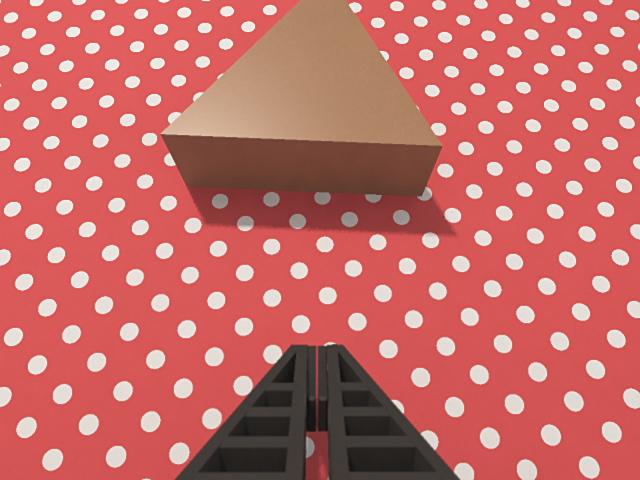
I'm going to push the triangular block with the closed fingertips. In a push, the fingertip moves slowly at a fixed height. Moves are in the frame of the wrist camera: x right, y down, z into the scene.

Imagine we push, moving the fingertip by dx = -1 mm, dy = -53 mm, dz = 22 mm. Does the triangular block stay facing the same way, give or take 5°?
Yes.

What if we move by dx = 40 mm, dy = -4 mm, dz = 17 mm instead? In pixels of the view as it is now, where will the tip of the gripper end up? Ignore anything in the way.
[486, 328]

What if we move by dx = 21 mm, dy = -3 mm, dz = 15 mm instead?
[407, 332]

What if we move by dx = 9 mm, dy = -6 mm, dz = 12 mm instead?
[354, 322]
